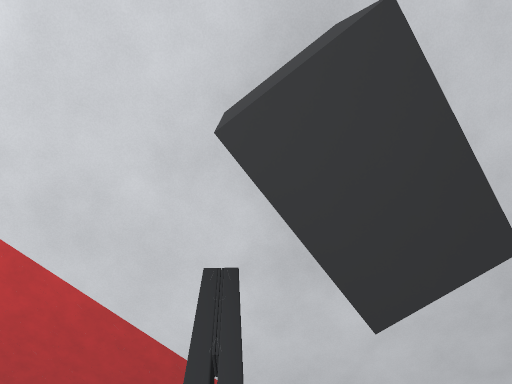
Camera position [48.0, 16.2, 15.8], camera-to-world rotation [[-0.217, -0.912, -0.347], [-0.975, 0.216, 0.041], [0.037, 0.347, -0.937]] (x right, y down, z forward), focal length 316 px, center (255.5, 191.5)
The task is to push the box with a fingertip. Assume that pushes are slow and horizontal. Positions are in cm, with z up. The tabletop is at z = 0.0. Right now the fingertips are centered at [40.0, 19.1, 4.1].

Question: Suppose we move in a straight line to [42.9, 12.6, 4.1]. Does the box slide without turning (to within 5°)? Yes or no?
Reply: Yes

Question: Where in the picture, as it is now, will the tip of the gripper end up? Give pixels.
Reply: [361, 185]

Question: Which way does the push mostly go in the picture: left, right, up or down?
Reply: right

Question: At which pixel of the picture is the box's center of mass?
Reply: [355, 173]
